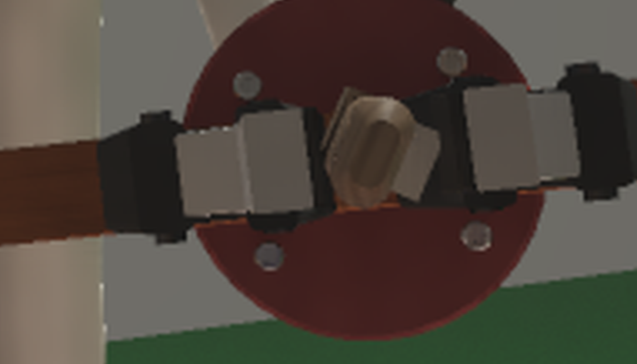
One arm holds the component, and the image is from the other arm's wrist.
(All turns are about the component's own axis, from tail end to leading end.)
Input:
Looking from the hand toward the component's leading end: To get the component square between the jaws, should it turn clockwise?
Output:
Yes
